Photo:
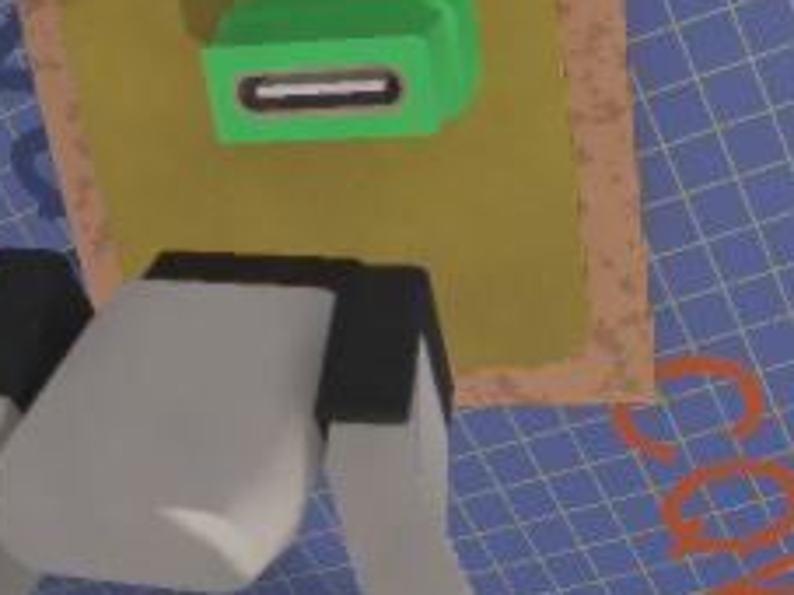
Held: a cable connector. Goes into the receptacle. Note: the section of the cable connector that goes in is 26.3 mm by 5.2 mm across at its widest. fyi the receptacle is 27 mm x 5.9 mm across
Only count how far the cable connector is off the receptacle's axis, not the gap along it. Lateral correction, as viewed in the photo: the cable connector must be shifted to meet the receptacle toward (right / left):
Left
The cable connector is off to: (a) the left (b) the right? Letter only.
b
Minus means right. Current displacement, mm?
-11.2 mm
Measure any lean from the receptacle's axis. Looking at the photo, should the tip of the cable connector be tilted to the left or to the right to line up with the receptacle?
To the right.
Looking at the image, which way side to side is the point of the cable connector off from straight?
Left
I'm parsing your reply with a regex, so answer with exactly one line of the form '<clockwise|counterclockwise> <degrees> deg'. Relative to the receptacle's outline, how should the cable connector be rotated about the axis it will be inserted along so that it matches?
counterclockwise 5.1 deg
